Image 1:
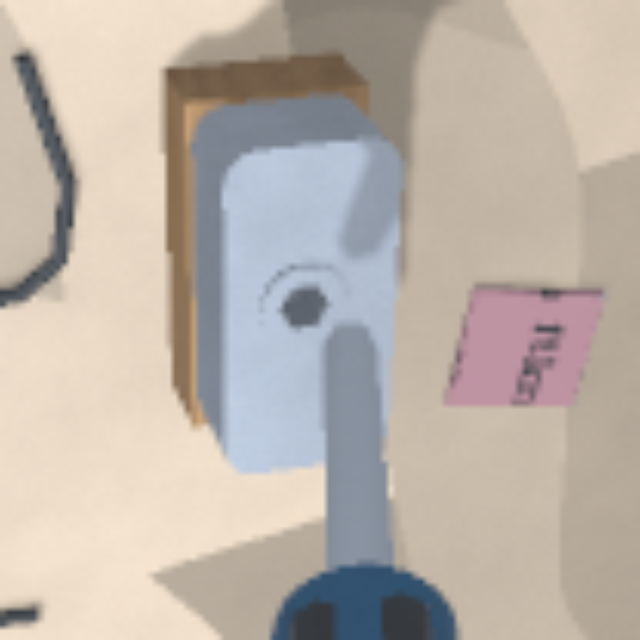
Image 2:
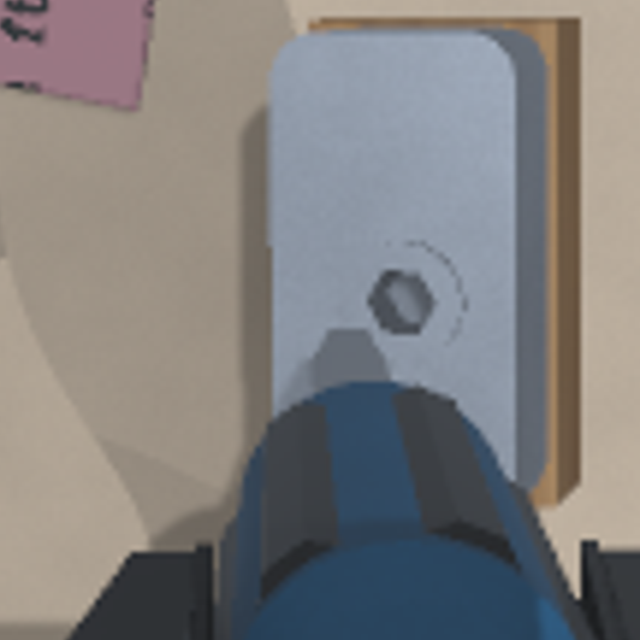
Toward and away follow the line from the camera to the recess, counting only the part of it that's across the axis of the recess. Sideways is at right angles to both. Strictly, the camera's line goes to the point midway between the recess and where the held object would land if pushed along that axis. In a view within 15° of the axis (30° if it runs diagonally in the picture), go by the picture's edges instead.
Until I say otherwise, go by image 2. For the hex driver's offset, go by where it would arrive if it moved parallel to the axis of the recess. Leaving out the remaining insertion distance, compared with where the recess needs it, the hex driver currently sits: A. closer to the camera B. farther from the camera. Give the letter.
B
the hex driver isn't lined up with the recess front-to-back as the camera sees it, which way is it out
back, away from the camera
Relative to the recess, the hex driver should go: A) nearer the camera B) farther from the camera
A
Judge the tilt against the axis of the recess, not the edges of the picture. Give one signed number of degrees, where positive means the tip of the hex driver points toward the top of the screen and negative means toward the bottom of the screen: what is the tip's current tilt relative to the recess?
9
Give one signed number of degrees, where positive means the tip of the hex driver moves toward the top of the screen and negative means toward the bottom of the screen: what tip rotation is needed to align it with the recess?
-9
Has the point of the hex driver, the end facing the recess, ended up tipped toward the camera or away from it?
Away from it
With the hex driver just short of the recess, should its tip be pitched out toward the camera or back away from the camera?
Out toward the camera
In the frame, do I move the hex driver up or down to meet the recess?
up
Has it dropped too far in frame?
Yes
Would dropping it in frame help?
No
